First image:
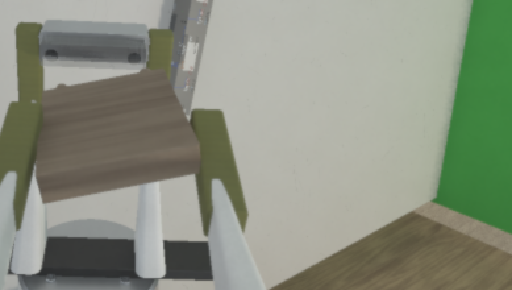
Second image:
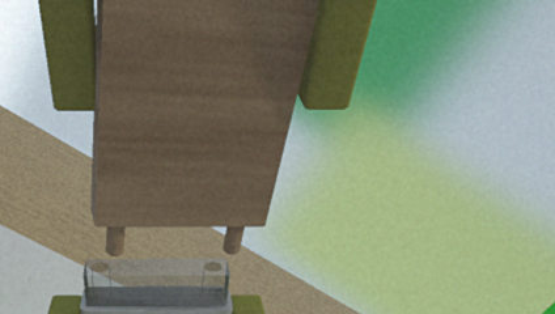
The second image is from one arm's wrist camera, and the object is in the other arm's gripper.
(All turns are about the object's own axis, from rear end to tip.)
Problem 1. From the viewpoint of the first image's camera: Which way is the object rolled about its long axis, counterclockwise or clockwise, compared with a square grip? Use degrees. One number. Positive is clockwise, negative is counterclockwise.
-12
